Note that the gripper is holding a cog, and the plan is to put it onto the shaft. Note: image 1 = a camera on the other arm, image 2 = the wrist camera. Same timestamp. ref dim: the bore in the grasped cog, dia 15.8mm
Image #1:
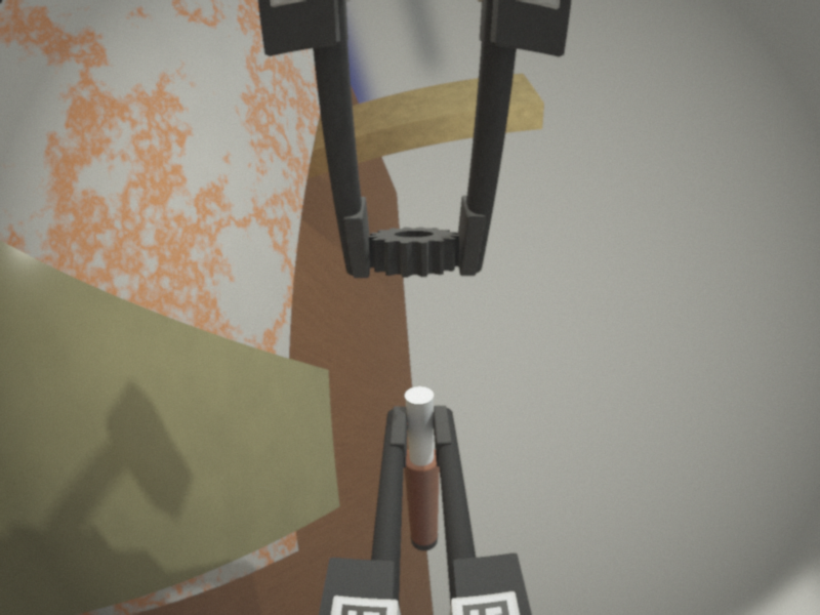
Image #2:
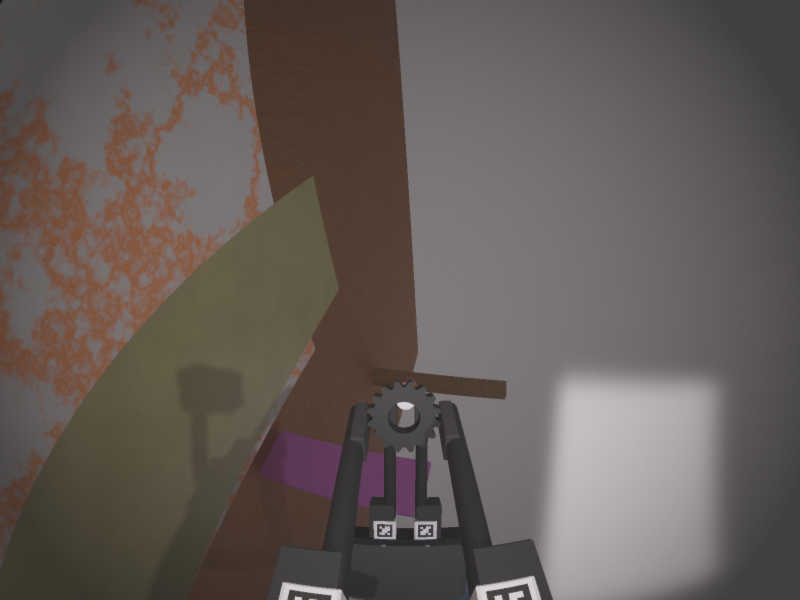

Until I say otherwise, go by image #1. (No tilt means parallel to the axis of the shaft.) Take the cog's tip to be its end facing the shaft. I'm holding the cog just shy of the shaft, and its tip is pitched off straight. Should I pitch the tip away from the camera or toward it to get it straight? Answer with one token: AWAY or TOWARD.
TOWARD

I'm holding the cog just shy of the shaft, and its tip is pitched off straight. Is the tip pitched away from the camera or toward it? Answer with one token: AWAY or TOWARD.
AWAY

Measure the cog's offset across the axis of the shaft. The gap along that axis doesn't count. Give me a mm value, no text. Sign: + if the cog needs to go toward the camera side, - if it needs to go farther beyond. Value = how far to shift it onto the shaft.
2

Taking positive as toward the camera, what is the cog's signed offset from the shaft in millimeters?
-2 mm
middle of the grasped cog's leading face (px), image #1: (414, 264)
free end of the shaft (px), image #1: (419, 395)
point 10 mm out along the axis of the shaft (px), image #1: (418, 378)
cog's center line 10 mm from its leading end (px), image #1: (413, 240)
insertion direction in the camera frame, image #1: [0.03, 0.92, 0.38]
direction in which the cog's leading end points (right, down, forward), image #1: [0.01, 0.91, 0.42]
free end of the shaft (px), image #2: (405, 400)
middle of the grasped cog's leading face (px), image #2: (403, 412)
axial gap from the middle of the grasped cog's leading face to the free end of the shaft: 63 mm
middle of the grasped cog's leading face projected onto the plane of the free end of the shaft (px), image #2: (405, 397)
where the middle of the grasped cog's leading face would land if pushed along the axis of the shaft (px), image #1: (418, 392)

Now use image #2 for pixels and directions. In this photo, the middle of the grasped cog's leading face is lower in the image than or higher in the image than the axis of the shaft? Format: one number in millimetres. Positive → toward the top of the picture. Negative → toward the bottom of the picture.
+2
